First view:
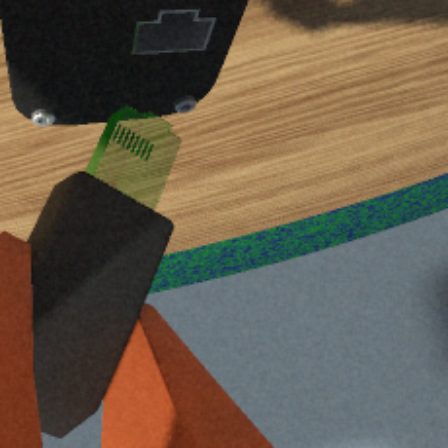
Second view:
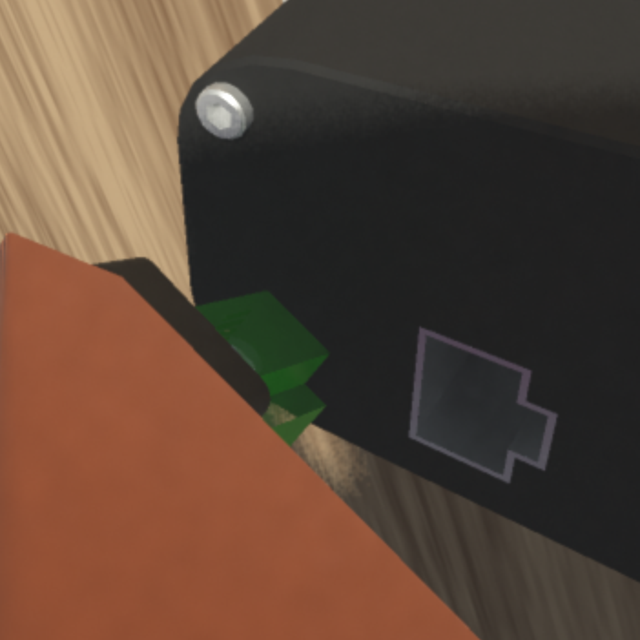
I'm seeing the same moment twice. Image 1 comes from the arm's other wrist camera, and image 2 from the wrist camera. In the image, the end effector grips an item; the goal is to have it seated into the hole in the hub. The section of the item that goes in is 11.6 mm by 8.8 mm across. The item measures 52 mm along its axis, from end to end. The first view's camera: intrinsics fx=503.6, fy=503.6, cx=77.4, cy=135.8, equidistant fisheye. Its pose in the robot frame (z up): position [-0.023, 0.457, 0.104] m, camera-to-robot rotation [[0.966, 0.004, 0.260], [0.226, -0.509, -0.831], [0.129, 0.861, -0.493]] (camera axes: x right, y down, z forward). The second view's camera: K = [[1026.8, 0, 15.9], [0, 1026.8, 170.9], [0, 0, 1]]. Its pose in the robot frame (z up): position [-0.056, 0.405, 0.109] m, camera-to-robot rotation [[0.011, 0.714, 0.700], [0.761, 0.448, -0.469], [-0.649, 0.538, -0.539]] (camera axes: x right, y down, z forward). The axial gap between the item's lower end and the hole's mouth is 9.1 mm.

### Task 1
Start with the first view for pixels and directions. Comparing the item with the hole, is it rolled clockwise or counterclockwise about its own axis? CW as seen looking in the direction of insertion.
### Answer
Clockwise
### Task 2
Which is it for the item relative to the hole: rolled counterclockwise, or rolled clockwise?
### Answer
Clockwise
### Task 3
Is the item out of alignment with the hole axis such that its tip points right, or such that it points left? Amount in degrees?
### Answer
31 degrees right
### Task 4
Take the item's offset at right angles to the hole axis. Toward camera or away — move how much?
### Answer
10.8 mm toward the camera.
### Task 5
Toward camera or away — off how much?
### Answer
10.8 mm away from the camera.
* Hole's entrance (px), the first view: [173, 36]
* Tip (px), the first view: [146, 126]
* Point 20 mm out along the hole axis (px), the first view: [204, 142]
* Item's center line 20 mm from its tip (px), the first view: [101, 230]
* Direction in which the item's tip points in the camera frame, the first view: [0.40, -0.82, 0.40]
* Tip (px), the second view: [257, 373]
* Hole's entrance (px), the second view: [465, 406]
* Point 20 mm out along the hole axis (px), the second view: [342, 602]
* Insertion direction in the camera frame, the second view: [0.65, -0.54, 0.54]
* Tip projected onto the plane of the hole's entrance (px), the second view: [314, 302]
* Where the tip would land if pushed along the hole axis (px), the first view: [136, 84]
